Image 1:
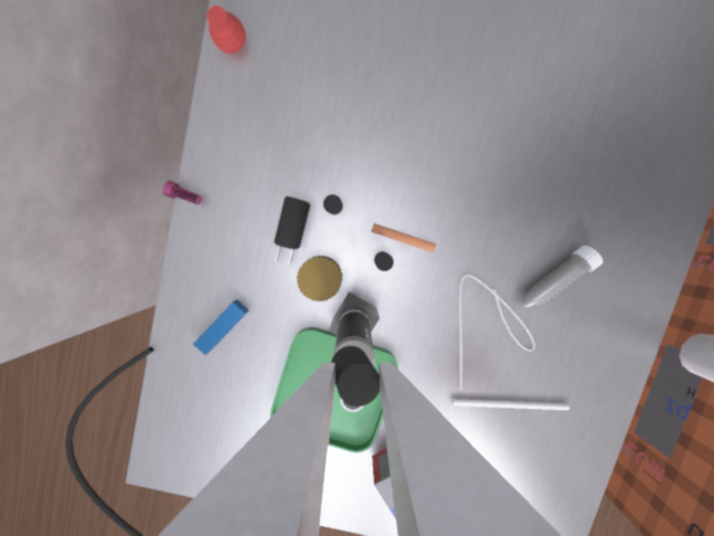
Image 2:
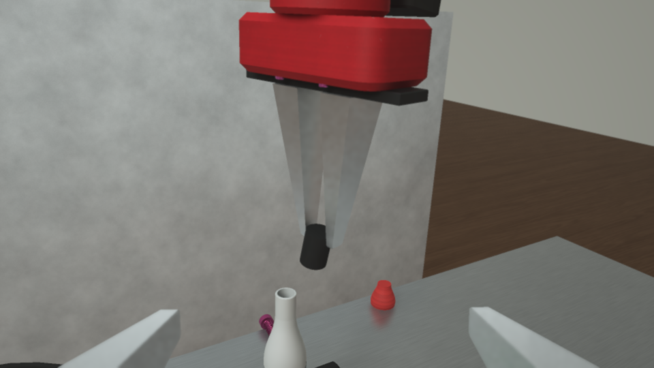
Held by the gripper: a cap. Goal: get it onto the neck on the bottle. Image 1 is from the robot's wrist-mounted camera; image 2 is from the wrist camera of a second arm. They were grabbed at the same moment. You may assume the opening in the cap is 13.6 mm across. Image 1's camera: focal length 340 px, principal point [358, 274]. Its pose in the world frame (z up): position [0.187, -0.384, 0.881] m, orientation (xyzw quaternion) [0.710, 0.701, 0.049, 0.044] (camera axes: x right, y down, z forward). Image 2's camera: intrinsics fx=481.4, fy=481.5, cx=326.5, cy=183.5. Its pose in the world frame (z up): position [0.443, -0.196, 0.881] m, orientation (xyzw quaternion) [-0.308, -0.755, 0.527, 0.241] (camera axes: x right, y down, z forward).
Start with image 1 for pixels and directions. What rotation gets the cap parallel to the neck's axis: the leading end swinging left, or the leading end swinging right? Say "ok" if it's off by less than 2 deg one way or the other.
right
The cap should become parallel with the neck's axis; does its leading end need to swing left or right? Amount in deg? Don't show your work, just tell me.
right, 10.7 deg
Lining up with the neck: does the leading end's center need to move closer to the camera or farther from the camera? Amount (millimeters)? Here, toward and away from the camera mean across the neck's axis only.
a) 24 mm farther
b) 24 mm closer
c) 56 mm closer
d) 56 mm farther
a
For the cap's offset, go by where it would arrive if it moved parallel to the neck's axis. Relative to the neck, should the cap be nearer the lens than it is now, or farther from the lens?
Farther
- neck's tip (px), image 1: [353, 399]
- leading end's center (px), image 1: [349, 364]
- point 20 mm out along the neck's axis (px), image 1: [352, 422]
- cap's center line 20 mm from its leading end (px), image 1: [357, 381]
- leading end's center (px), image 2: [313, 262]
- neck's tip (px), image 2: [285, 293]
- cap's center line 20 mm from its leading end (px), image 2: [318, 235]
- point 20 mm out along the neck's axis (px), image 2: [286, 264]
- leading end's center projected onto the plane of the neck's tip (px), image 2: [312, 278]
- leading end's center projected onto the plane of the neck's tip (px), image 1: [350, 354]
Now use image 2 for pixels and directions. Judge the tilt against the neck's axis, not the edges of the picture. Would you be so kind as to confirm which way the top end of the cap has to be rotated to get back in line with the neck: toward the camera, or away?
Away
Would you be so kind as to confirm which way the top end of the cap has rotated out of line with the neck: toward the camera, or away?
Toward
